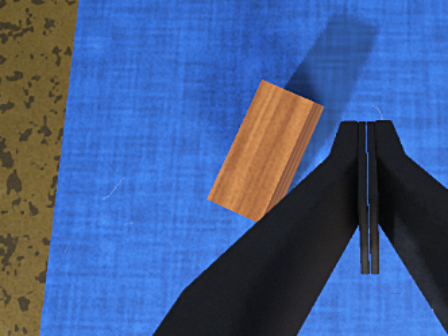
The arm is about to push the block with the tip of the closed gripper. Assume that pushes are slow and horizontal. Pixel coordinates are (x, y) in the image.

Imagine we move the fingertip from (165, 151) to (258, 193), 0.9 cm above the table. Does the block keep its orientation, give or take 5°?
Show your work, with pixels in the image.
In the image, it goes mostly right.
The center of mass is at (273, 147). Projected to the push's height, it's at (277, 145).
The push's line passes below the center of mass.
Pushing right, below the center of mass, turns it counterclockwise.
Answer: No
